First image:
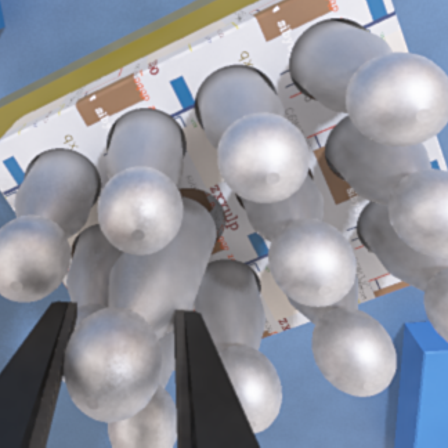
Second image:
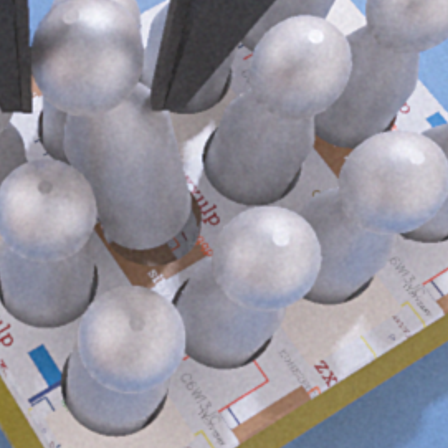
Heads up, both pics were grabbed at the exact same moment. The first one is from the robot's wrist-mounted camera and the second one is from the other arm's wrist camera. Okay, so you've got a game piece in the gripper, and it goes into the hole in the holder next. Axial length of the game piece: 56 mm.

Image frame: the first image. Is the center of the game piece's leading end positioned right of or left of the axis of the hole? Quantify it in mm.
left, 2 mm
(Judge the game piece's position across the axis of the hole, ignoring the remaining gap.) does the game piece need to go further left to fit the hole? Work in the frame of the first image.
no
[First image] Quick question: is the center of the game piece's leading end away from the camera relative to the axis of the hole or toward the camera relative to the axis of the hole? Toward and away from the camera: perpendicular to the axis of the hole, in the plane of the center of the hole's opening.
toward
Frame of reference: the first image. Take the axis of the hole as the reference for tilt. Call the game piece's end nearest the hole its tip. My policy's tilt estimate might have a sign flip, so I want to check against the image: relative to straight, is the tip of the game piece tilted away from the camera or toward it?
The tip is tilted away from the camera.
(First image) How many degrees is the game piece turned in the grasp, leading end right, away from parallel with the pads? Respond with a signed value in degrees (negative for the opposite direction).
+17
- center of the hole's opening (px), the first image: (187, 221)
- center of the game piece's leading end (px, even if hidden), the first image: (182, 228)
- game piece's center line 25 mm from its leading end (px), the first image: (154, 282)
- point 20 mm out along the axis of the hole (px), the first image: (192, 268)
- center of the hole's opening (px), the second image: (151, 218)
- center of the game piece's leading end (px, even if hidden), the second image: (145, 208)
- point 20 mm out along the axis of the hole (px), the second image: (165, 172)
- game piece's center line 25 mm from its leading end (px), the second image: (119, 141)
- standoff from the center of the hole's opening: 4 mm
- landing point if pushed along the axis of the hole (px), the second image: (143, 217)
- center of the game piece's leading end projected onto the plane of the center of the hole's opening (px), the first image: (181, 219)
